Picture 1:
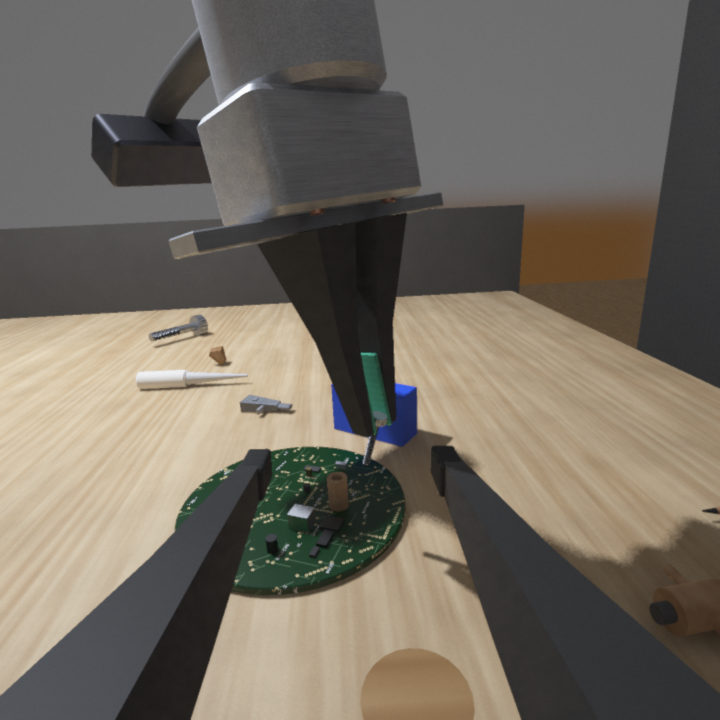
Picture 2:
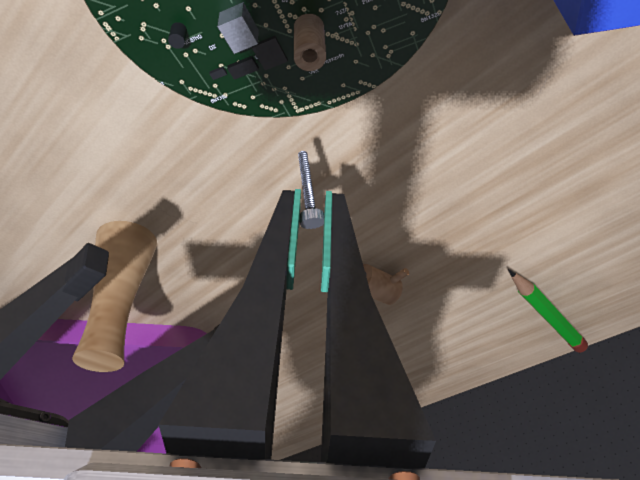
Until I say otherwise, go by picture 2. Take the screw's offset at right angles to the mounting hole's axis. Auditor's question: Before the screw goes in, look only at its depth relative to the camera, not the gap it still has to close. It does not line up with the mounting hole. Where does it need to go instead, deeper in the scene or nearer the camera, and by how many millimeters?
Nearer the camera, 21 mm
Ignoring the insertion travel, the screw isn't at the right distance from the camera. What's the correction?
Bring it closer to the camera.
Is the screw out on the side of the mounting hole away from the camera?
Yes
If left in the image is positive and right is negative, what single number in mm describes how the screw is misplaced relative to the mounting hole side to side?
+3 mm
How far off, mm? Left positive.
3 mm
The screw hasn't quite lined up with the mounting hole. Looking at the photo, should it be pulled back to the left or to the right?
It should be pulled back to the right.
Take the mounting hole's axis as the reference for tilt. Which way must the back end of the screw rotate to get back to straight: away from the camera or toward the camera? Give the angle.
Toward the camera, 14°
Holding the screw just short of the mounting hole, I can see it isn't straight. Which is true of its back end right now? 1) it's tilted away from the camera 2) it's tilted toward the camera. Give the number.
1
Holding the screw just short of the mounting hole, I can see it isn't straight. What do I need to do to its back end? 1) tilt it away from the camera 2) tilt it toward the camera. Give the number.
2
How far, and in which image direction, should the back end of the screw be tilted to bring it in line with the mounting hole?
6° to the left
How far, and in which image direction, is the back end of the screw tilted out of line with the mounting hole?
6° to the right
